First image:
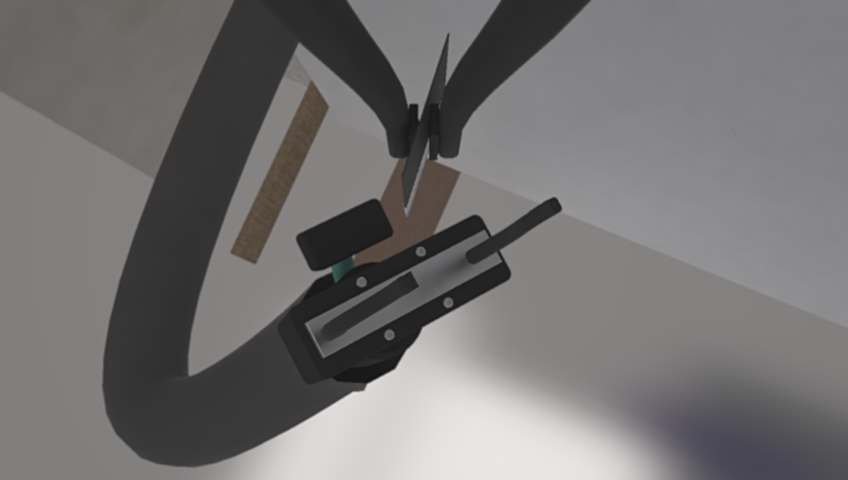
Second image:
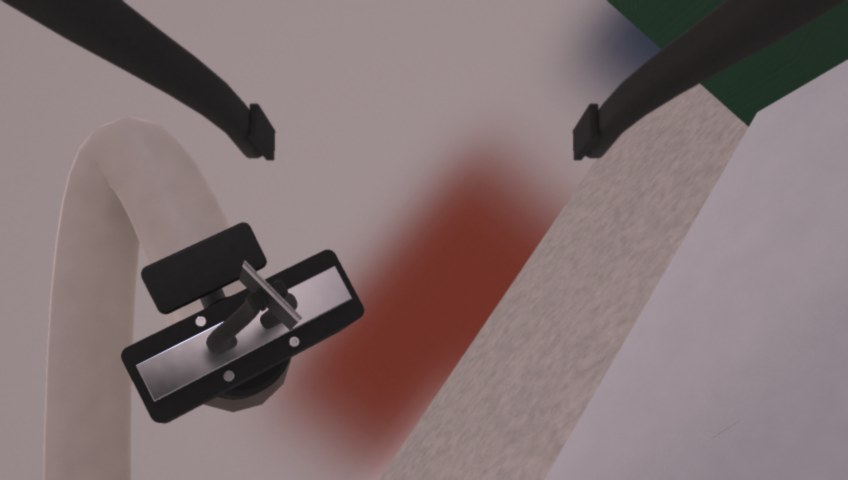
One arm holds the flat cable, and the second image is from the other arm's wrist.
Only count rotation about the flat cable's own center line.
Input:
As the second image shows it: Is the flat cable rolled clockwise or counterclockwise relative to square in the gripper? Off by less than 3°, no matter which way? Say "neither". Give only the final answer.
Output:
Counterclockwise
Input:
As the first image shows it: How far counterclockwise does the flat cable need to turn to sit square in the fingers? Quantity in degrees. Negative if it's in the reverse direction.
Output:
+17
